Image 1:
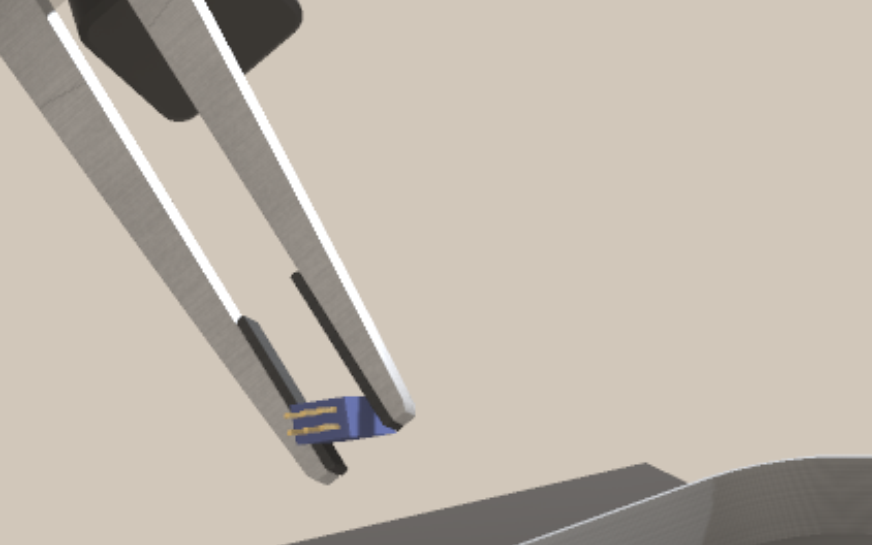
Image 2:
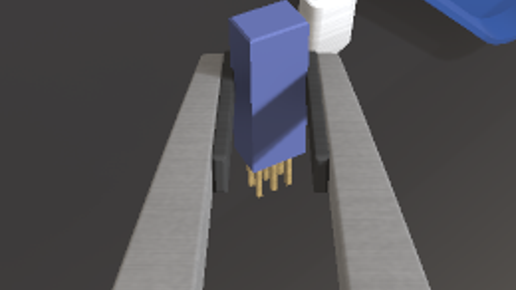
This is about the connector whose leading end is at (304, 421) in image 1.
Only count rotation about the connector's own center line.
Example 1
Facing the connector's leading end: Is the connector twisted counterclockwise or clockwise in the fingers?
clockwise

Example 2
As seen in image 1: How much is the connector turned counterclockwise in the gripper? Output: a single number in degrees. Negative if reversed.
-28

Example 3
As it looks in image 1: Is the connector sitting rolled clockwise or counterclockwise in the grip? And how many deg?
clockwise, 28°

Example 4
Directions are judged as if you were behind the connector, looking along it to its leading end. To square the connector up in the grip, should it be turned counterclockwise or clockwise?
clockwise
